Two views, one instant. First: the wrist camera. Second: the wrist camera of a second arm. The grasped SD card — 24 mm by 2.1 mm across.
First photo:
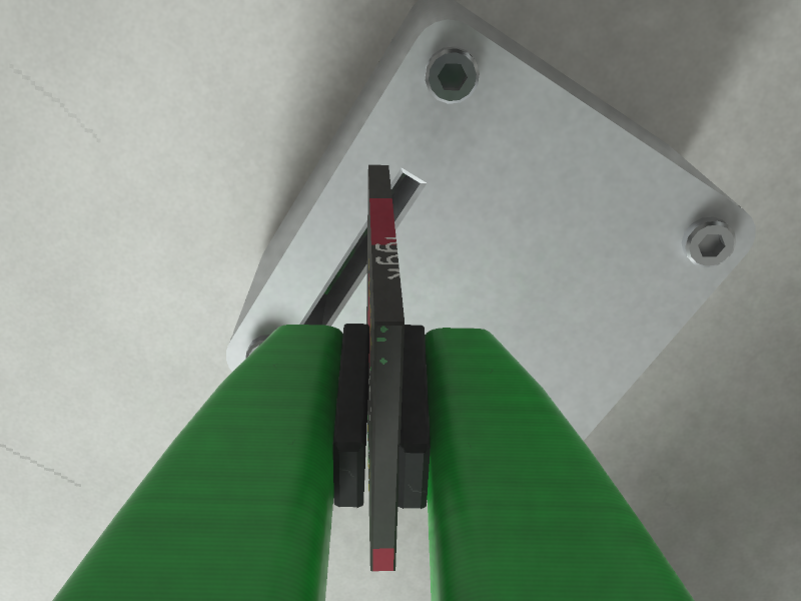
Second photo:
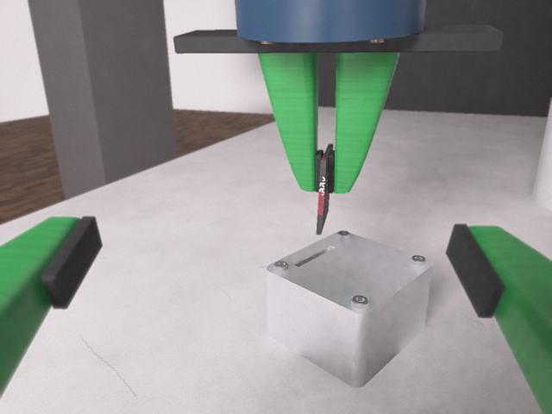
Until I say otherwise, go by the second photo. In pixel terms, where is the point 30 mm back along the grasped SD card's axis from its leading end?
(327, 156)

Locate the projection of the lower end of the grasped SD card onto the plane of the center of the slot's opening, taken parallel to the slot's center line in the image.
(321, 251)

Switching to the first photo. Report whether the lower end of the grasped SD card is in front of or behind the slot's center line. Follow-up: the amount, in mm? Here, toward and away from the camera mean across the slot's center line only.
in front, 4.7 mm

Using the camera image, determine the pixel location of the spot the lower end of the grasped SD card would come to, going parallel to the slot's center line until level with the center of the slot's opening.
(378, 225)

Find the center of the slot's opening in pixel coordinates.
(359, 258)

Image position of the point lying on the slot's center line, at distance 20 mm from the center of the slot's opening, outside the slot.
(352, 330)

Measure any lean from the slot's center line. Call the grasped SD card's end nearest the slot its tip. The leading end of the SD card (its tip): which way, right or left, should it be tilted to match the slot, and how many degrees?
Right, 3°

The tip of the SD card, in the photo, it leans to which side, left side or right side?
left

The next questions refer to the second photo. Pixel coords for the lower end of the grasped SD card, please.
(322, 222)

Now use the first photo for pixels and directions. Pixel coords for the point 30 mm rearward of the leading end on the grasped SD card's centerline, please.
(385, 442)

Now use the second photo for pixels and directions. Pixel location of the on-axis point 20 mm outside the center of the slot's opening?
(316, 212)

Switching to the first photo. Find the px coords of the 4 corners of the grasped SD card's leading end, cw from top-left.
(368, 164), (388, 164), (384, 360), (366, 360)

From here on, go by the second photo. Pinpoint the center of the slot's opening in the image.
(314, 255)

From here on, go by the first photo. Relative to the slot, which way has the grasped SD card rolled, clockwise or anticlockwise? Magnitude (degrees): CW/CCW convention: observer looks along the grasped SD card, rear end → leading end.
anticlockwise, 31°

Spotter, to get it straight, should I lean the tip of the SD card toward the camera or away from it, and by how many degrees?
Away from the camera, 4°

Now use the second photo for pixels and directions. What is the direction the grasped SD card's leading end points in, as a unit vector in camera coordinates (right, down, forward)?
[-0.02, 0.91, 0.42]

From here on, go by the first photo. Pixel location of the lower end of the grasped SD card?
(376, 268)
